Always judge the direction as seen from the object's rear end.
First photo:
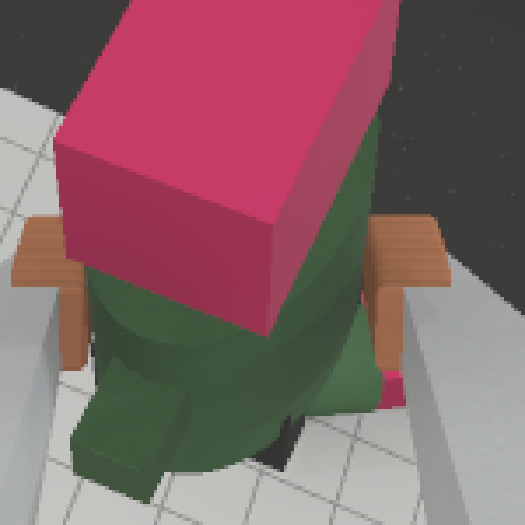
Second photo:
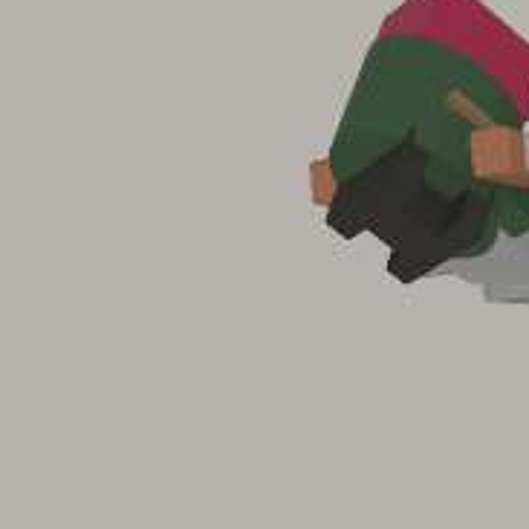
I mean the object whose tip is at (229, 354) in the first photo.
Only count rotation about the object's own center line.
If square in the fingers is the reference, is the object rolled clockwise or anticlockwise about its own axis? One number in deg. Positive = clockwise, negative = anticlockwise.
+24
